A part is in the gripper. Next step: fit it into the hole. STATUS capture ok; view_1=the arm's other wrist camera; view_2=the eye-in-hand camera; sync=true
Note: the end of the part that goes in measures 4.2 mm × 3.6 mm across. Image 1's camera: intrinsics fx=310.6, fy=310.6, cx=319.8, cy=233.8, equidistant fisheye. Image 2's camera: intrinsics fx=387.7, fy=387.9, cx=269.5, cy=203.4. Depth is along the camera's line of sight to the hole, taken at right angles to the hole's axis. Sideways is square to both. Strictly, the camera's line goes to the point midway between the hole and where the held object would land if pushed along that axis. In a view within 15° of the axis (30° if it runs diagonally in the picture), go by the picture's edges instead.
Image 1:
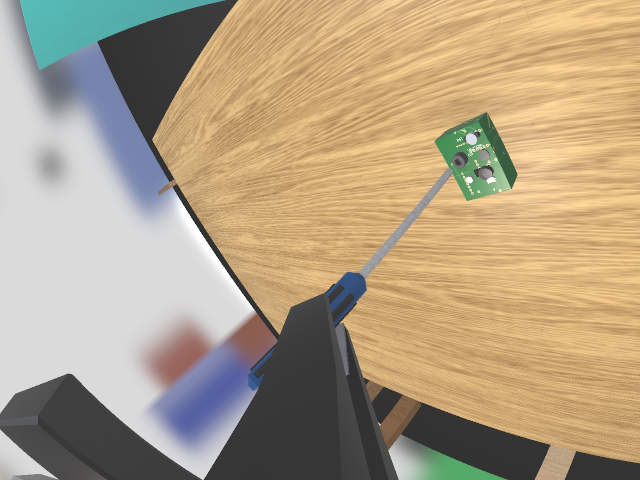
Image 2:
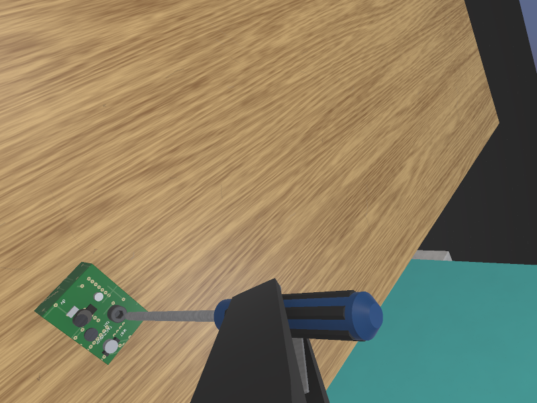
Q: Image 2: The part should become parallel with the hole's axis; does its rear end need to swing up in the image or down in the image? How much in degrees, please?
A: down, 8°
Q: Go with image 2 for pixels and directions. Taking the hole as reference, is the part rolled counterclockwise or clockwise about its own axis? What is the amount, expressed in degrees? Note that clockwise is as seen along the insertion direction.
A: Hard to tell from this view: somewhere between 18° clockwise and 14° counterclockwise. A closer look or another angle would help.
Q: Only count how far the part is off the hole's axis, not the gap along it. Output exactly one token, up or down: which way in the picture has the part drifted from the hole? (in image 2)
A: up
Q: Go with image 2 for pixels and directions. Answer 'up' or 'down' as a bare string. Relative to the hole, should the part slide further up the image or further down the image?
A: down
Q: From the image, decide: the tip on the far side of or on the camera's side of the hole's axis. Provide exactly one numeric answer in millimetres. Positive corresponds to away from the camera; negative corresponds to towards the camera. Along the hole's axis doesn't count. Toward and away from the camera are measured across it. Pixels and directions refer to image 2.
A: +0.3
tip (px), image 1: [449, 171]
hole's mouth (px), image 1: [458, 162]
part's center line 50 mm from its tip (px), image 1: [403, 228]
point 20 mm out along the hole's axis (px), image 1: [445, 177]
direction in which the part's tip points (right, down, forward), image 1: [0.67, -0.65, 0.37]
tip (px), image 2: [128, 316]
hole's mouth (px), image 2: [119, 314]
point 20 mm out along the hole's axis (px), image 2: [133, 320]
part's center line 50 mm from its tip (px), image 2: [177, 316]
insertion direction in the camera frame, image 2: [-0.65, 0.06, 0.76]
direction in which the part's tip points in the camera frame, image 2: [-0.67, 0.21, 0.71]
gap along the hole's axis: 11.1 mm
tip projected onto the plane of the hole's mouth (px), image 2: [120, 312]
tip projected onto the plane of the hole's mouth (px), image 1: [456, 162]
